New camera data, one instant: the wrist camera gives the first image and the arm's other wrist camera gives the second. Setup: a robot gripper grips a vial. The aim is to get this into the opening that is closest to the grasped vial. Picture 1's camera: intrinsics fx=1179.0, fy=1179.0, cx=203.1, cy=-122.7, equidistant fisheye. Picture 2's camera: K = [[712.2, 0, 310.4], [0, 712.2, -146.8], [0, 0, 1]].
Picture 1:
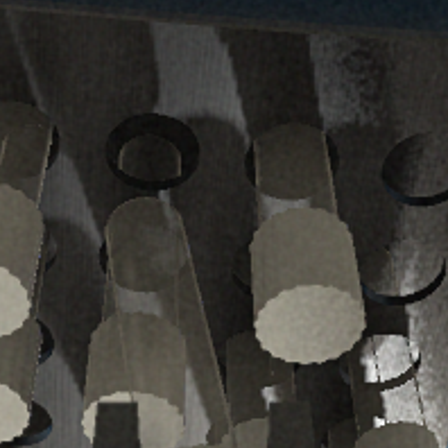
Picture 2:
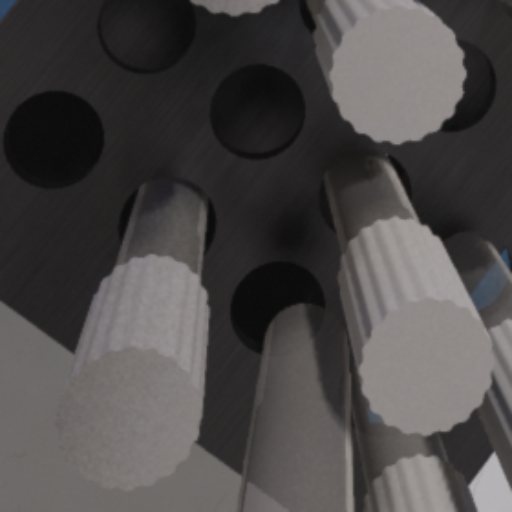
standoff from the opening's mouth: 11 mm
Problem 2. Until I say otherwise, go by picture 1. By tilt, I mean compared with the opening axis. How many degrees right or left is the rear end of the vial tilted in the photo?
9° right.
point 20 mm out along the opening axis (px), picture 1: x=146, y=244
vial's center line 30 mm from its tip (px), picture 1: x=175, y=386
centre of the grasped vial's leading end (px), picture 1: x=143, y=225
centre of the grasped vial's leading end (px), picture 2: x=306, y=343
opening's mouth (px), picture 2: x=278, y=308
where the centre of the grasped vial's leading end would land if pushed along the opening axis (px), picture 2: x=299, y=287
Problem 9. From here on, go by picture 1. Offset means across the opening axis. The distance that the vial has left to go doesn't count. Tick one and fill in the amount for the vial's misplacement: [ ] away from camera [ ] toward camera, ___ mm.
Away from camera, 4 mm
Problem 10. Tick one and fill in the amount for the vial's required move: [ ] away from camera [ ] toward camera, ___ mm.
Toward camera, 4 mm
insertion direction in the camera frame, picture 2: [-0.10, 0.00, 1.00]
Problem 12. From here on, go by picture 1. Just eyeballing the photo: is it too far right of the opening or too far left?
It's too far left.
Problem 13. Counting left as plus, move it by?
-1 mm
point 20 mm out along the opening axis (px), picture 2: x=287, y=425
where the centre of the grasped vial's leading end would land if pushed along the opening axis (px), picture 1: x=146, y=175
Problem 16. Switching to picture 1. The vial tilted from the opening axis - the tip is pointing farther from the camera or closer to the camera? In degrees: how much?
farther, 1 degree
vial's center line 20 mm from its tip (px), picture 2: x=298, y=470
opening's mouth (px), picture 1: x=152, y=153
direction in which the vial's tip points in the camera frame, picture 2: [0.04, 0.08, 1.00]
